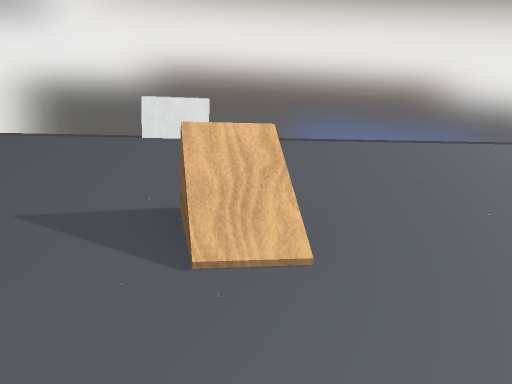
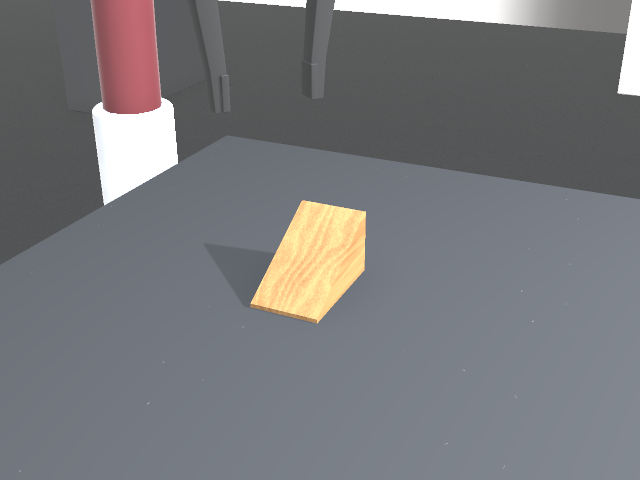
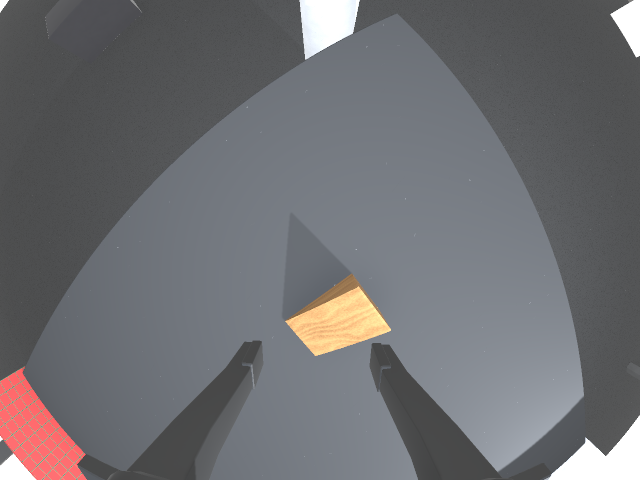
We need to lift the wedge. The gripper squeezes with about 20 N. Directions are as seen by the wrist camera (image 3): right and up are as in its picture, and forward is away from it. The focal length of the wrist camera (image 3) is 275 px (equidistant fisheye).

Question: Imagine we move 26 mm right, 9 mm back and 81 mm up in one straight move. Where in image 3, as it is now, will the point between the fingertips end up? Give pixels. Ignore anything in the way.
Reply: [370, 198]

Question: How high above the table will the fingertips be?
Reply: 131 mm

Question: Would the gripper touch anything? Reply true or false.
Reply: false

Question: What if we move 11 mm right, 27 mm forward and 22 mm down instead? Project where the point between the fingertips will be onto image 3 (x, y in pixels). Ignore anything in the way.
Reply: [334, 369]

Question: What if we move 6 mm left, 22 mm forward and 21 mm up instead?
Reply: [307, 308]
